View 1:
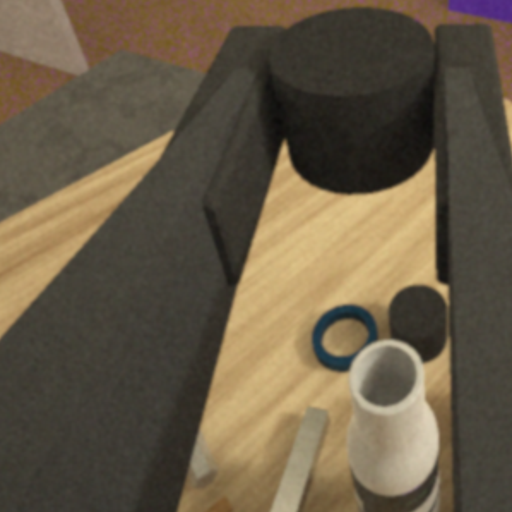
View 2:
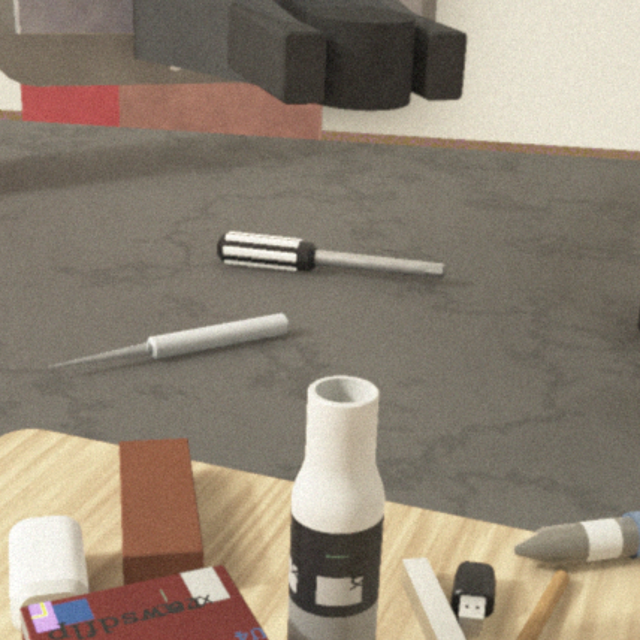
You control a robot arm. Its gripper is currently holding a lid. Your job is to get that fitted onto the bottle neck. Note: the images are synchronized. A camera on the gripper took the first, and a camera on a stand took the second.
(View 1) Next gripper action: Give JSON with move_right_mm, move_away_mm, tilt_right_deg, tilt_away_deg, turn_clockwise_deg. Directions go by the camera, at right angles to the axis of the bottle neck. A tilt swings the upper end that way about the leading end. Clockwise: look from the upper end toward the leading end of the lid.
{"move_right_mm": 0.1, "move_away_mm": 0.5, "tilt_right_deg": 0, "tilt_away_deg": 0, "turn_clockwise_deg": 0}
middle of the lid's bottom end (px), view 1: [362, 142]
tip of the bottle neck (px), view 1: [386, 374]
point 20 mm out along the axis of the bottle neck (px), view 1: [381, 328]
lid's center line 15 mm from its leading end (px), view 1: [355, 72]
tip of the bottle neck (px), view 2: [343, 390]
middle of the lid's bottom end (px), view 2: [357, 99]
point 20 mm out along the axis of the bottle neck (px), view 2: [347, 321]
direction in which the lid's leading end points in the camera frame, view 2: [-0.07, 0.91, 0.40]
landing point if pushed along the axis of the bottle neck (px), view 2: [343, 389]
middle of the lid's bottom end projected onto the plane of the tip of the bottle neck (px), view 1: [386, 376]
